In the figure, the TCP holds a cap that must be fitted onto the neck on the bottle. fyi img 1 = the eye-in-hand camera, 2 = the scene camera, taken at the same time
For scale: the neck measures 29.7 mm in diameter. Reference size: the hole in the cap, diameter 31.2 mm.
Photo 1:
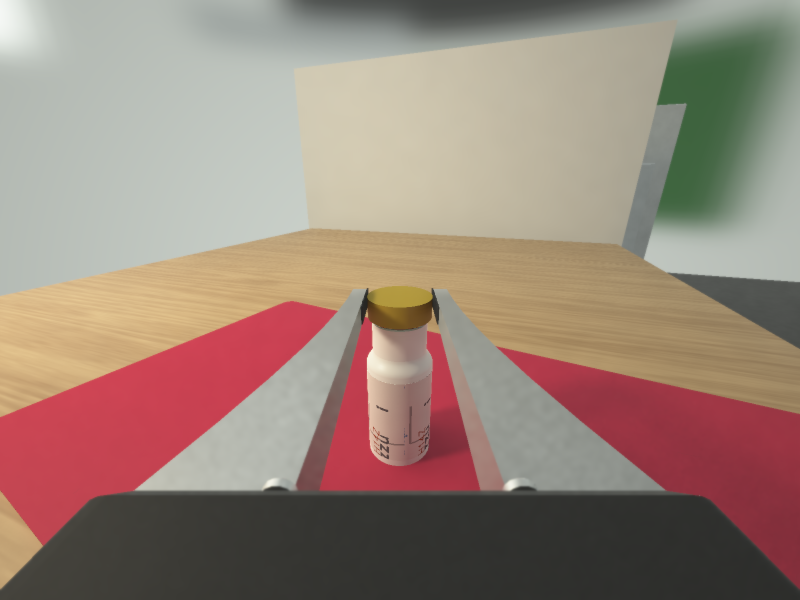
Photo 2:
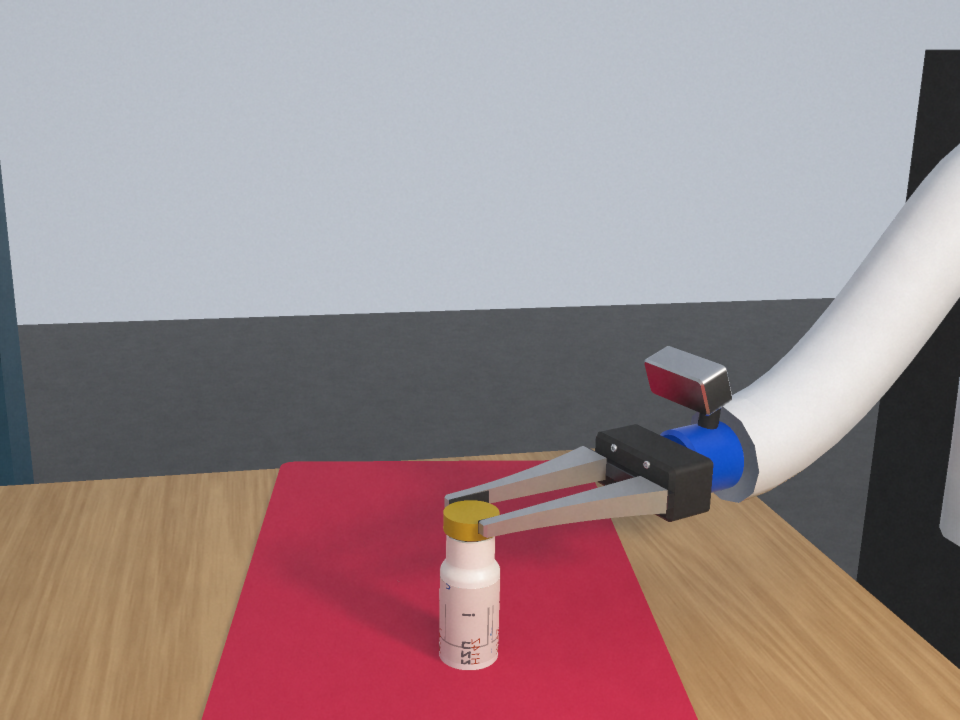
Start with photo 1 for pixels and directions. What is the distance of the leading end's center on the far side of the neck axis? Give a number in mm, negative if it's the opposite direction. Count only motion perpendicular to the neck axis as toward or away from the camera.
-0.3

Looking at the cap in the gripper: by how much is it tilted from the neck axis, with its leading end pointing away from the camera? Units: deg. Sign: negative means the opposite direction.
-0.4
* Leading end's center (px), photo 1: (399, 316)
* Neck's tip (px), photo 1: (399, 318)
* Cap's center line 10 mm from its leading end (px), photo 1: (399, 298)
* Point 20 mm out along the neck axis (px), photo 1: (399, 282)
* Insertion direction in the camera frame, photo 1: [0.00, 0.94, 0.35]
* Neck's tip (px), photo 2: (470, 531)
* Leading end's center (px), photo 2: (471, 529)
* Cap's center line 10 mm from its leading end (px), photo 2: (471, 514)
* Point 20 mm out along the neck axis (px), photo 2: (471, 501)
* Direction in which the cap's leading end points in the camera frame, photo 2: [-0.01, 0.96, 0.28]
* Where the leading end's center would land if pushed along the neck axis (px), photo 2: (471, 531)
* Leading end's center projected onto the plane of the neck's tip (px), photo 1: (399, 318)
